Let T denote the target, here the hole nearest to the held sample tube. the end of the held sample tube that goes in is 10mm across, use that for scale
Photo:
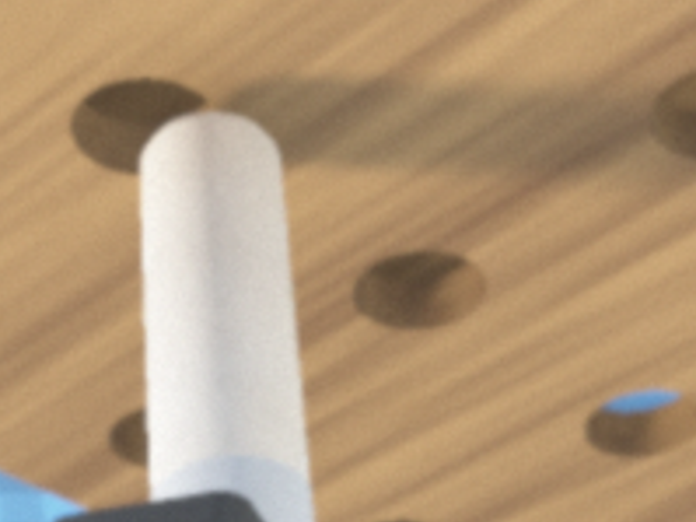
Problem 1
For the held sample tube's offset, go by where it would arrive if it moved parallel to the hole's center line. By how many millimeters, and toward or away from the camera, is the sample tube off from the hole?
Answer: 1.2 mm toward the camera.

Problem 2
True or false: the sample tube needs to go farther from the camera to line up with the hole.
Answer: True

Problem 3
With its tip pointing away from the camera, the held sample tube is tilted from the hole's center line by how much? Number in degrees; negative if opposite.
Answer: 1

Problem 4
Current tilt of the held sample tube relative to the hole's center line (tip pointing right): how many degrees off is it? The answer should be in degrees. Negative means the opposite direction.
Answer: -2

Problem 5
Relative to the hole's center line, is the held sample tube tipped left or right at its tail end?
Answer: Right
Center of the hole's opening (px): (145, 128)
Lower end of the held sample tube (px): (209, 154)
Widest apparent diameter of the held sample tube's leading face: 124 px
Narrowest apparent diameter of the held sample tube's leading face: 81 px
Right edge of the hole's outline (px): (219, 127)
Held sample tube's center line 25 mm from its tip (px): (228, 449)
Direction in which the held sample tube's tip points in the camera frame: [-0.06, -0.76, 0.64]
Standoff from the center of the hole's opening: 3.6 mm
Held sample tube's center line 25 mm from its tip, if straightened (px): (214, 452)
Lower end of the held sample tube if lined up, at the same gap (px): (144, 165)
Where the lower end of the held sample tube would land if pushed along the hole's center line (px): (209, 117)
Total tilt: 2 deg
